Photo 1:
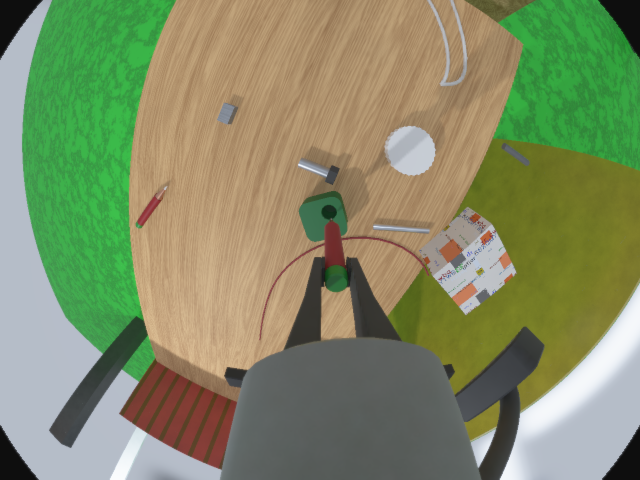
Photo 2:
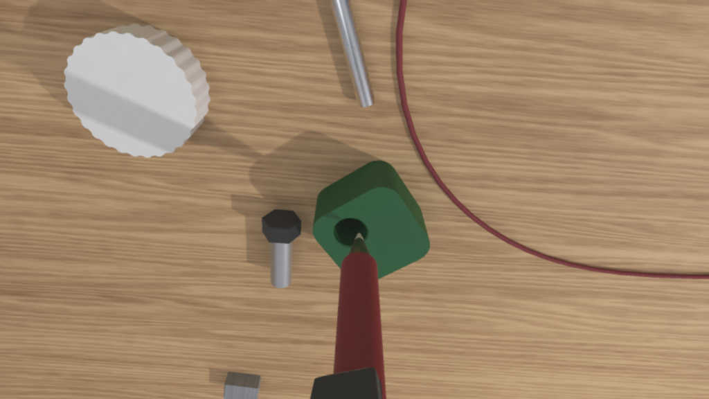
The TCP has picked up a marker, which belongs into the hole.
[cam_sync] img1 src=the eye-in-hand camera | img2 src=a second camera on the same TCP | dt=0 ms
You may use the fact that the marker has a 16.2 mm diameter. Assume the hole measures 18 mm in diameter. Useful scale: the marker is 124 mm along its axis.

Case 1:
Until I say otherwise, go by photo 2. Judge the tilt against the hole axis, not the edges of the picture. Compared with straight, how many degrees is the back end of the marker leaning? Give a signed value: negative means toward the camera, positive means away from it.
-6°

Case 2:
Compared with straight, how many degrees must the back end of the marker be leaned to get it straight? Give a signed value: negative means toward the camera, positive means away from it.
+6°

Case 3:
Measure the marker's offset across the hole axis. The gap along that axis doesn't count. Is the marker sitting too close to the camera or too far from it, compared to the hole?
Too close

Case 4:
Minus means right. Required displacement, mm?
5 mm
